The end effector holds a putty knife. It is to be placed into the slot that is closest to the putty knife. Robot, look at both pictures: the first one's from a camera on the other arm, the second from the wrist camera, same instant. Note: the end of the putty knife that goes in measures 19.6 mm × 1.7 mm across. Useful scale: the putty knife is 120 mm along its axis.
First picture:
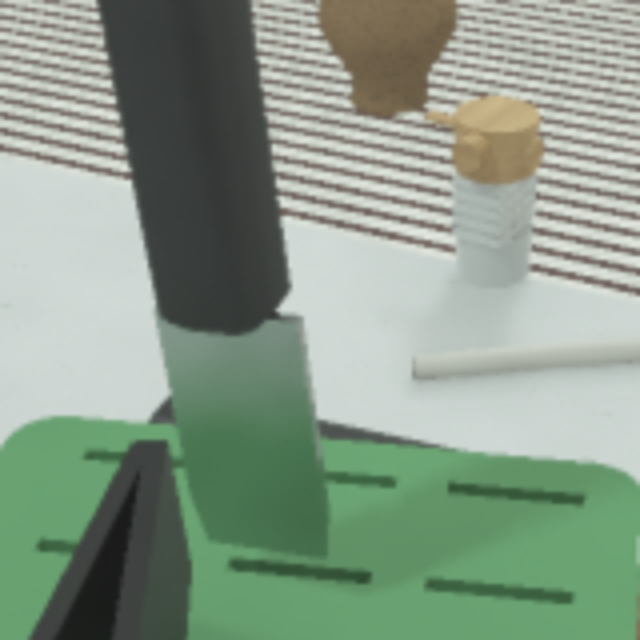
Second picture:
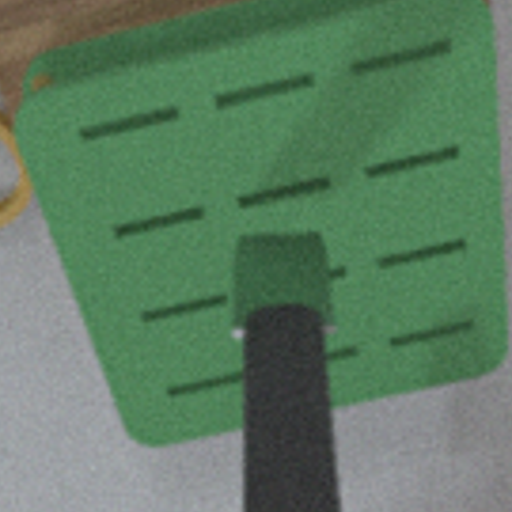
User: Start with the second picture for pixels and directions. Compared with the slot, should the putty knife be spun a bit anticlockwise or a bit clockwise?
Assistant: anticlockwise
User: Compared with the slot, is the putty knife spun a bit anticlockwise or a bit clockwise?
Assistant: clockwise
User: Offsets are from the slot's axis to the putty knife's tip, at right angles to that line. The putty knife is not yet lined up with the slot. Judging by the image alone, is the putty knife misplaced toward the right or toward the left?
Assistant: Toward the left
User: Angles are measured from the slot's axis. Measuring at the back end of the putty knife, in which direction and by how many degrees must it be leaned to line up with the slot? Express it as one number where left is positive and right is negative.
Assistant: -5°
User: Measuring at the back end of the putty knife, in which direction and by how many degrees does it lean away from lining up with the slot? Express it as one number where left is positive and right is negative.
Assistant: +5°
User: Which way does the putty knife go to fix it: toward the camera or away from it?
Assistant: Toward the camera, 5.3 mm.
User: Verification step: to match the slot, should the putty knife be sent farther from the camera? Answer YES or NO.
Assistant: NO
